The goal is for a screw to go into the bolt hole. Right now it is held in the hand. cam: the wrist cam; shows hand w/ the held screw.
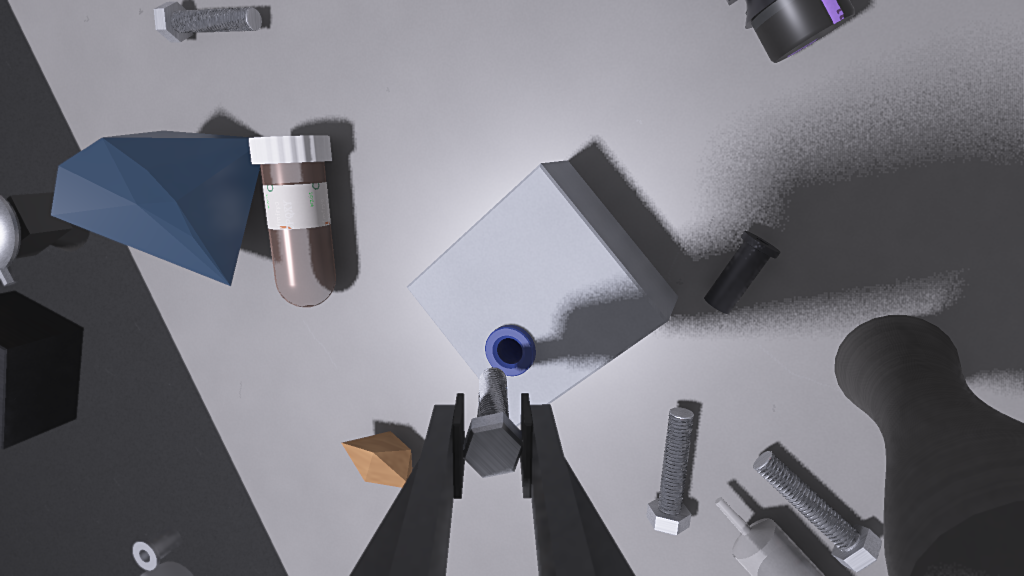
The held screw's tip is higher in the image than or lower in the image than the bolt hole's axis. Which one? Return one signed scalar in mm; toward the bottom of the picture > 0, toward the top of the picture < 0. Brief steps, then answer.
Tip at (493, 379), bolt hole at (508, 352)
Gap along the axis ≈ 12.5 mm
Pushed straight in, it lands at (508, 365)
Its miss has a component of 13.0 px toward the bottom of the picture
Scale that way ≈ 3.13 px/mm
Offset = 13.0 / 3.13 = 4.2 mm
So: 4.2
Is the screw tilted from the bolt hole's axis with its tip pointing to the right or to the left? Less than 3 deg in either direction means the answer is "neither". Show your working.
Tip at (493, 379)
30 mm back along its center line: (493, 428)
If it were straight, that would be at (447, 423)
The difference has a component of 42.9 px to the right
At about 3.88 px/mm, that's 42.9 / 3.88 = 11.1 mm
Its rear end leans asin(11.1 / 30) = 22° that way, so its tip points to the left
So: Left
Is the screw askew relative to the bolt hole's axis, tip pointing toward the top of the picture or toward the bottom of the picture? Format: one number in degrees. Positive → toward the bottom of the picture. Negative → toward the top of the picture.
-1
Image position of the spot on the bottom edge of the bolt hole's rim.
(508, 365)
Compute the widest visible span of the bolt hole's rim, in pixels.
27
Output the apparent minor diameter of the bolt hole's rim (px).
24
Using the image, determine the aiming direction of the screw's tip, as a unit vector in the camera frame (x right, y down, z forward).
[-0.03, -0.25, 0.97]
